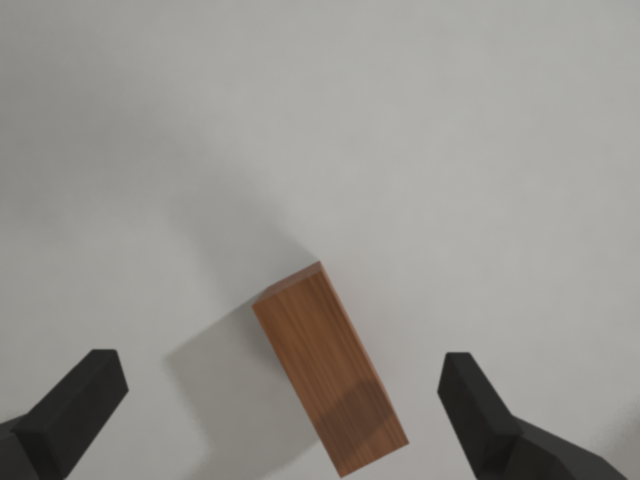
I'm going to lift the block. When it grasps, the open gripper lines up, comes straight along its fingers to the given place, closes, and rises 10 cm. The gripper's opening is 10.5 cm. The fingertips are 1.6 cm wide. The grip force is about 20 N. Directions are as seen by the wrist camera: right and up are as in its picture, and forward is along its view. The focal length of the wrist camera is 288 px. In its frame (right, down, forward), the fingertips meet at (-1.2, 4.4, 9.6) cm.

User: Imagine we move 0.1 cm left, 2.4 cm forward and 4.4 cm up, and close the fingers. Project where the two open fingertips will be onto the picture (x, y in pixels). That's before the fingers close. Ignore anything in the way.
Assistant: (161, 236) and (414, 240)

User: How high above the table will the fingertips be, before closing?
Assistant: 3.2 cm

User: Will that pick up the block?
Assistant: No
